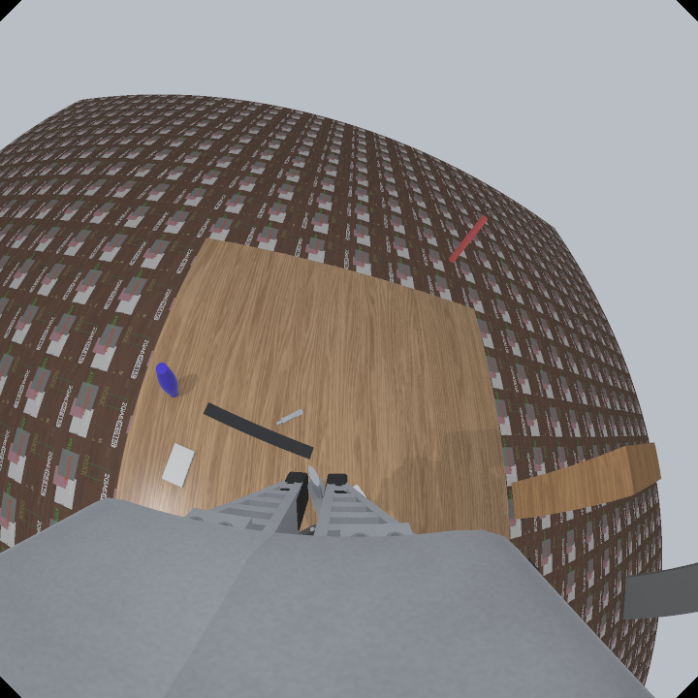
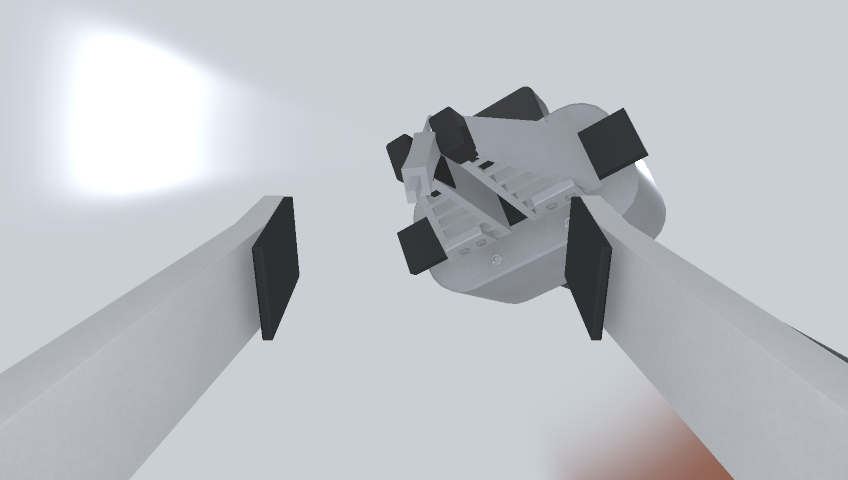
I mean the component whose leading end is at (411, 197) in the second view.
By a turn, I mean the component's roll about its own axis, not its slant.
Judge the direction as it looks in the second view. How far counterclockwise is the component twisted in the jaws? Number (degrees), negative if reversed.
-25
